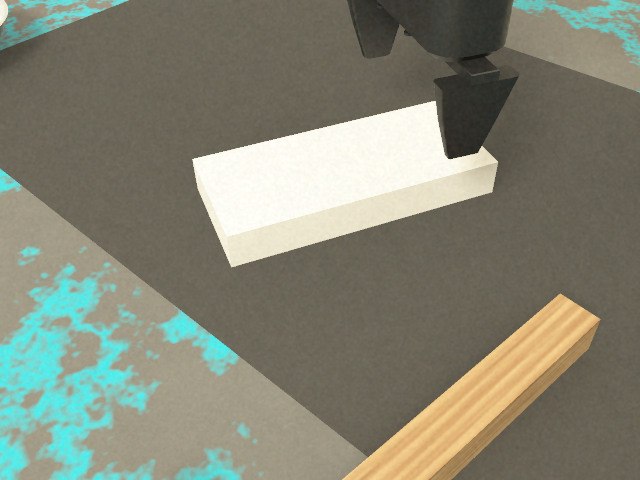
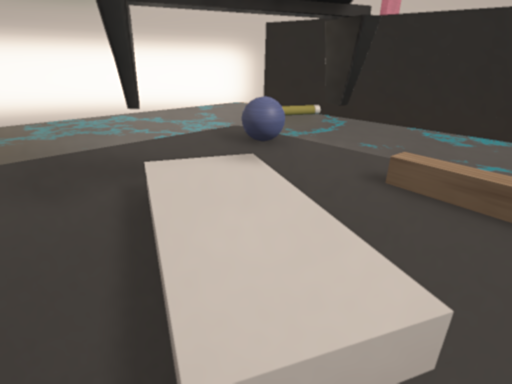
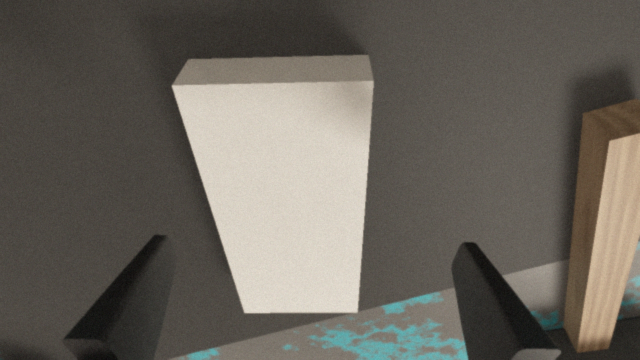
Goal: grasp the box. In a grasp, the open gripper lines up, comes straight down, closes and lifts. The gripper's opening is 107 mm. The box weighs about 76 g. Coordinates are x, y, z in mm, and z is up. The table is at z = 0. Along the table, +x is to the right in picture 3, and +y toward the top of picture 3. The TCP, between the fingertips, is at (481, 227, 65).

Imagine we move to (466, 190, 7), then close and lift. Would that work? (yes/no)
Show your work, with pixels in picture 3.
Open fingertips: (194, 206) and (386, 210)
Their height above the table: 7 mm
Way in: clear.
The fingers overlap it by 16 mm from their tips.
Width at the pads: 77 mm
Once gripped, the pads press on it head-on.
Weight: about 76 g
Center of mass: (291, 214), 1 mm horizontally from the middle of where it's gripped
The pads can hold that.
Answer: yes
